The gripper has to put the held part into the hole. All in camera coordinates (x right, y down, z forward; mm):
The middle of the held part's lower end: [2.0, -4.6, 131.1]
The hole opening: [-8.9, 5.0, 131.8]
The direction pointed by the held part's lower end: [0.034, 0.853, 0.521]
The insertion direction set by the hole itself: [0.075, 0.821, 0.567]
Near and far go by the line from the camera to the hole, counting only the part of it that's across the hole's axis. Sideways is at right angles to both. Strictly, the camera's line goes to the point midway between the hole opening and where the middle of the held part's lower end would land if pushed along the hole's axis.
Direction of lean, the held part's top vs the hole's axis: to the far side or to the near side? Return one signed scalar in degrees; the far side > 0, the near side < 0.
3

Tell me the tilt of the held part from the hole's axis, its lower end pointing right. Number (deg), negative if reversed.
-3

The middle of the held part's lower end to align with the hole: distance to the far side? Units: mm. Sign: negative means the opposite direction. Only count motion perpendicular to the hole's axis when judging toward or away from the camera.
-3.9

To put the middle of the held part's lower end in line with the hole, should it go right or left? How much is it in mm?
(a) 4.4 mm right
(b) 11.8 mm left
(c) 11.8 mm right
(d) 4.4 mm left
b
